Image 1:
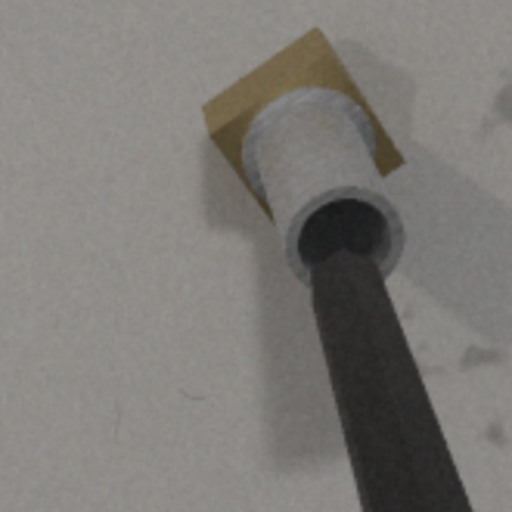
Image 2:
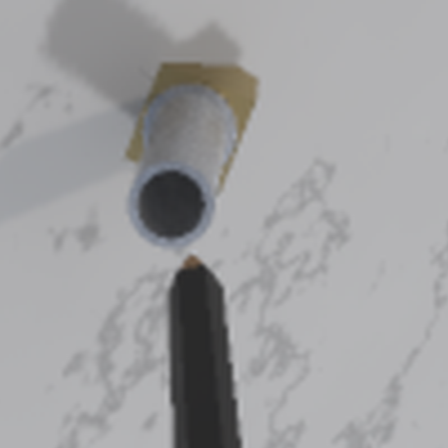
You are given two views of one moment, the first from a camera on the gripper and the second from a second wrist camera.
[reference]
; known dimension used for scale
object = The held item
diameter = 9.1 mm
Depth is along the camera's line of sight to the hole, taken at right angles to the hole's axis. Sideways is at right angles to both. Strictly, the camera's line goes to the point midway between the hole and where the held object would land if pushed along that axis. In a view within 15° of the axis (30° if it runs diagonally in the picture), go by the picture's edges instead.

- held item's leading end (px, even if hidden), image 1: (337, 261)
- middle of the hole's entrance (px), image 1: (344, 242)
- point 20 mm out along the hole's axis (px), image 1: (366, 297)
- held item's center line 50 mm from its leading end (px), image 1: (373, 378)
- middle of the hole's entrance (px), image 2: (171, 204)
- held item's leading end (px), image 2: (191, 253)
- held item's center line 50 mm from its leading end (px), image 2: (206, 433)
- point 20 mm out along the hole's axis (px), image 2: (159, 250)
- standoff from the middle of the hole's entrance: 17.7 mm
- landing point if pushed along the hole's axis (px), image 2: (199, 213)
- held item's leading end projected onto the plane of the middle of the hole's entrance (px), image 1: (319, 214)

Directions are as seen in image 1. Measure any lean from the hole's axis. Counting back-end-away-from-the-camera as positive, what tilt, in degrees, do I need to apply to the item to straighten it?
8 degrees

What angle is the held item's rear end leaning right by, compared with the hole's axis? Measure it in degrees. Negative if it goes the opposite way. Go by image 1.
-1

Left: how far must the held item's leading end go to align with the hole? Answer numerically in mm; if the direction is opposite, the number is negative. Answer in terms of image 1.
-1.8

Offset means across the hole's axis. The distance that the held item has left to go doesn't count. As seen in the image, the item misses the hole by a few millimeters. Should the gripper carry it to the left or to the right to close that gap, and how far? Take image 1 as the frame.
To the right, 1.8 mm

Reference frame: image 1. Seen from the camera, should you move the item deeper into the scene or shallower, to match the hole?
Deeper

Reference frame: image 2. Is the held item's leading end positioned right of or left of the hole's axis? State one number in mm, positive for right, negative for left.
5.5

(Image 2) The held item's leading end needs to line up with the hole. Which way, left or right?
left
